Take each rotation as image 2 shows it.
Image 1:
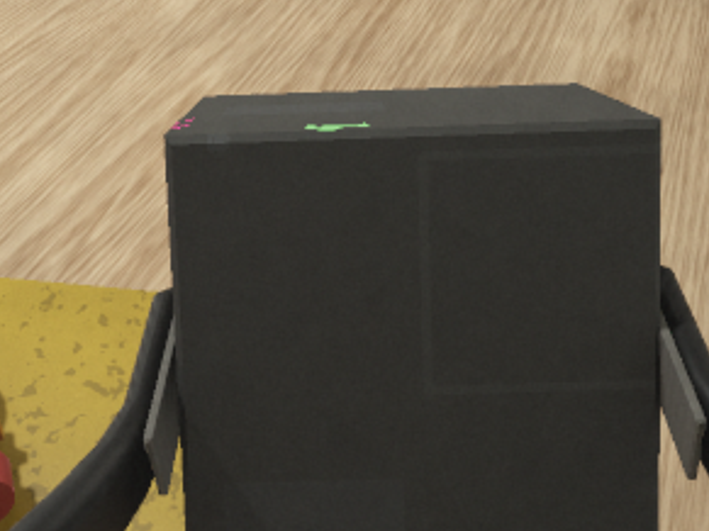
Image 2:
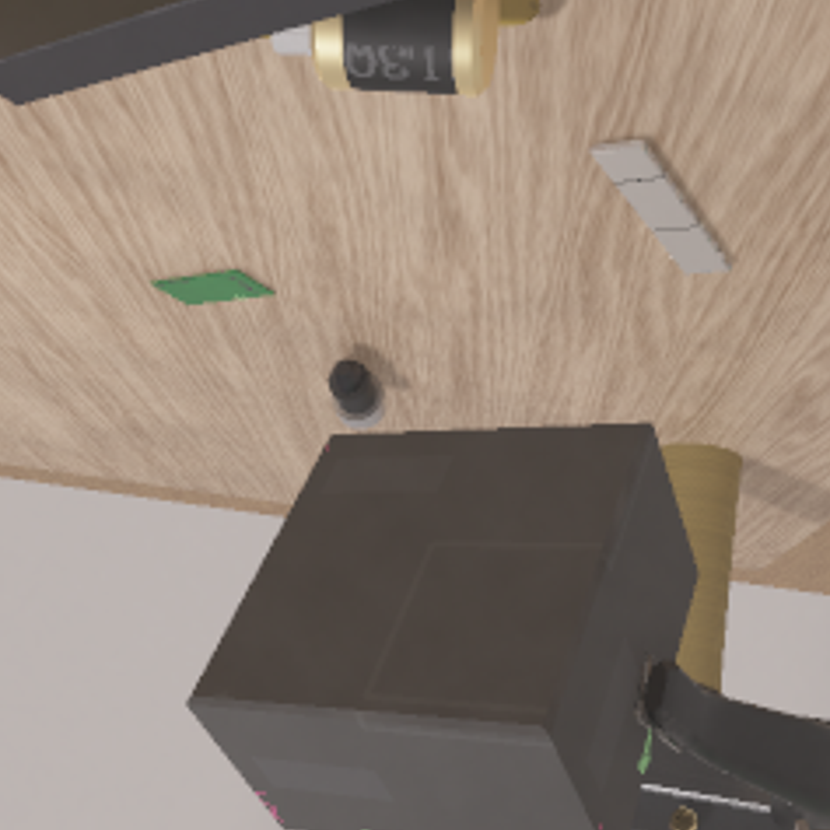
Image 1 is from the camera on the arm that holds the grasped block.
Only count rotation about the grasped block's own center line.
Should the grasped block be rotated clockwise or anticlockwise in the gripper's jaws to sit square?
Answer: Clockwise
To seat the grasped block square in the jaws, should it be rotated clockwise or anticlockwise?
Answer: Clockwise
